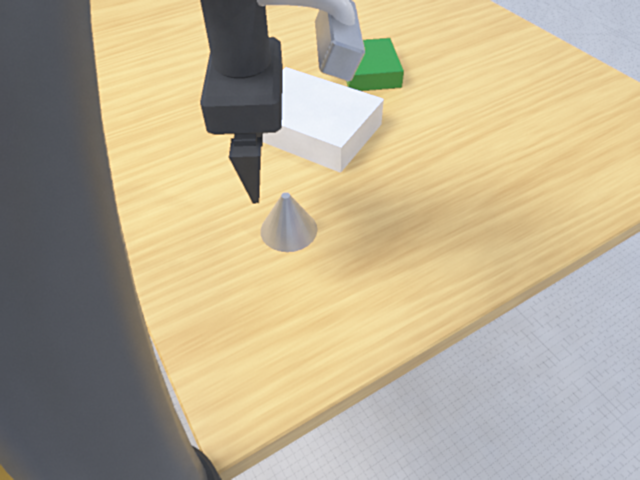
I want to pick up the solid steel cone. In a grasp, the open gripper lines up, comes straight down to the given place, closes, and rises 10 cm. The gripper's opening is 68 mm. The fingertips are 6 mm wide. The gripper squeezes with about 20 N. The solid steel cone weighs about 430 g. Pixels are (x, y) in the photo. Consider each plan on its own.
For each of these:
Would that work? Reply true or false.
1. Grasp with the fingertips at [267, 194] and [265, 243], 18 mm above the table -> false
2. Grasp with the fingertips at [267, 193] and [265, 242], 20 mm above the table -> false
